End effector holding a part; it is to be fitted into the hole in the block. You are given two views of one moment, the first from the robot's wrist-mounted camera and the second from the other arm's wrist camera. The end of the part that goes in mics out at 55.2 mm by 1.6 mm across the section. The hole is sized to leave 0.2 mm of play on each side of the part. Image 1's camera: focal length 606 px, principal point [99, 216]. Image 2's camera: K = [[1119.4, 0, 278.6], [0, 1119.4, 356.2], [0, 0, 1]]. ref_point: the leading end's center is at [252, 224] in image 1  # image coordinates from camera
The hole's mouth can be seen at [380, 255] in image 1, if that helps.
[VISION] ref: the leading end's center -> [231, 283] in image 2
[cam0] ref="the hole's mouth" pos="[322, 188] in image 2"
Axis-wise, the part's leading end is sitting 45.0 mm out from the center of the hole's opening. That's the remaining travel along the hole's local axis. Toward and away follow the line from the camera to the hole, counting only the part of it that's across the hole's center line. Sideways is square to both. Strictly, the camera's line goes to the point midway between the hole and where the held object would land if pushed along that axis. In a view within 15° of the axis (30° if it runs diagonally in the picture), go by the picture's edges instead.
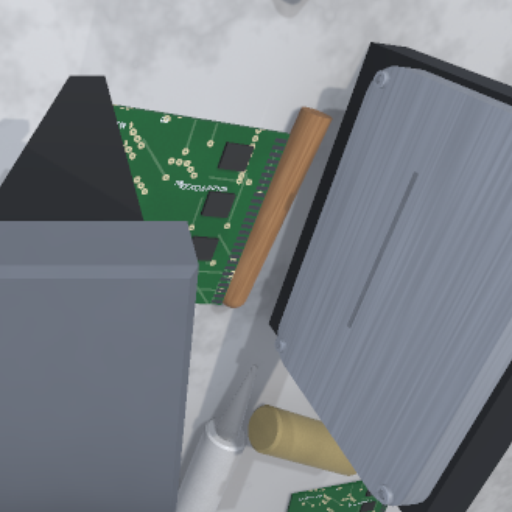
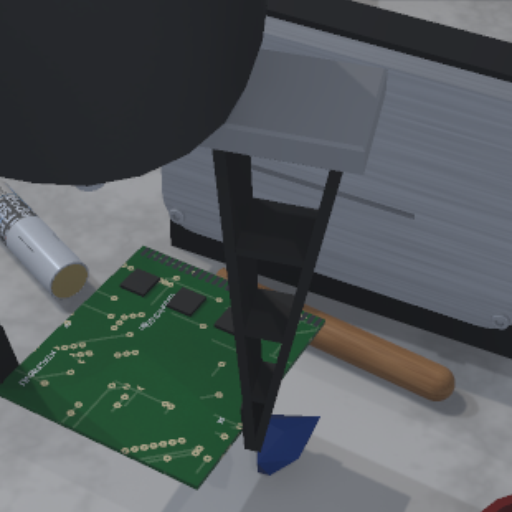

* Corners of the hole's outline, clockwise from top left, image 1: [413, 172], [417, 175], [350, 327], [347, 324]
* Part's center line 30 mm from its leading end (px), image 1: [157, 215]
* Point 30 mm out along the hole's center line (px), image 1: [293, 252]
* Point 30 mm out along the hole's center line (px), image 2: [281, 252]
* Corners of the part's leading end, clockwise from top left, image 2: [145, 245], [323, 318], [322, 322], [145, 250]
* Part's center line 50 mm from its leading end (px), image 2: [126, 400]
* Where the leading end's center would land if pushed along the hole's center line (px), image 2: [297, 185]
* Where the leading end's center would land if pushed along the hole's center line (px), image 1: [386, 230]
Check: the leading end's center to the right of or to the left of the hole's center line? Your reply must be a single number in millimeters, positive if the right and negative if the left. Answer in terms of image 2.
-6.5
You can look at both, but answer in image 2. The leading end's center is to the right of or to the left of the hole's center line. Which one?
Left
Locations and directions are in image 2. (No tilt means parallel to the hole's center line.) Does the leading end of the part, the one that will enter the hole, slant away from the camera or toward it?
away
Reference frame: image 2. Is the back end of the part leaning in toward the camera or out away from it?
toward
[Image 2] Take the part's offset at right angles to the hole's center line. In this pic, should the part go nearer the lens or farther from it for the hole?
Nearer
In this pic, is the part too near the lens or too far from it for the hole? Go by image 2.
Too far
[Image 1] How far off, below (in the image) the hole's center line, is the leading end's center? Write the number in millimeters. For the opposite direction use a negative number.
-7.5
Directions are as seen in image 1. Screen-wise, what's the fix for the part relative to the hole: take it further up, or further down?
Take it further down on the screen.
